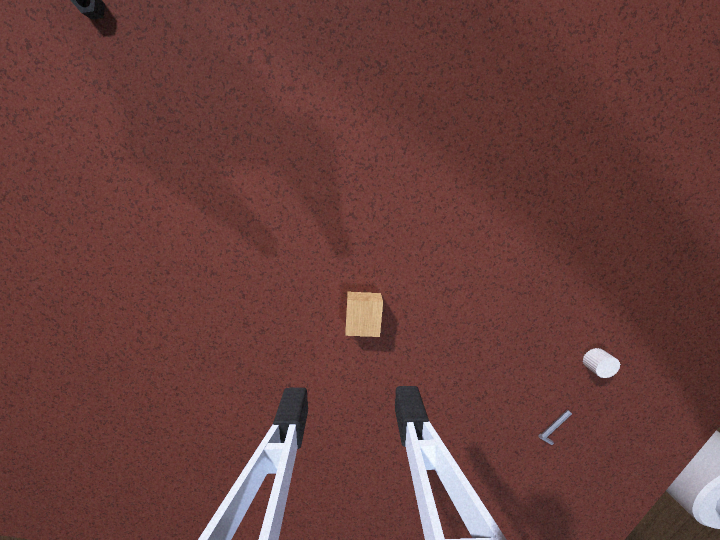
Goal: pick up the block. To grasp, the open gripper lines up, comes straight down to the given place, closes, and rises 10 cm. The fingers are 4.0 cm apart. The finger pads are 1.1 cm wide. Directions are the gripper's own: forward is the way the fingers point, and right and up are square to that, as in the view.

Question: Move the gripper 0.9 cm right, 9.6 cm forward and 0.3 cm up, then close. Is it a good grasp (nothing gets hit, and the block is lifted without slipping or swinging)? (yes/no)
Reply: yes

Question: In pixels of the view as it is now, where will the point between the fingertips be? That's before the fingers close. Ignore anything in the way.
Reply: (363, 306)

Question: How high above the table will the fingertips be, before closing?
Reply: 0.9 cm

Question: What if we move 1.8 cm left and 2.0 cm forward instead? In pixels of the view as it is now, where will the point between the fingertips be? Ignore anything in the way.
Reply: (317, 371)

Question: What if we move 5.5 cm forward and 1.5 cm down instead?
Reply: (351, 356)
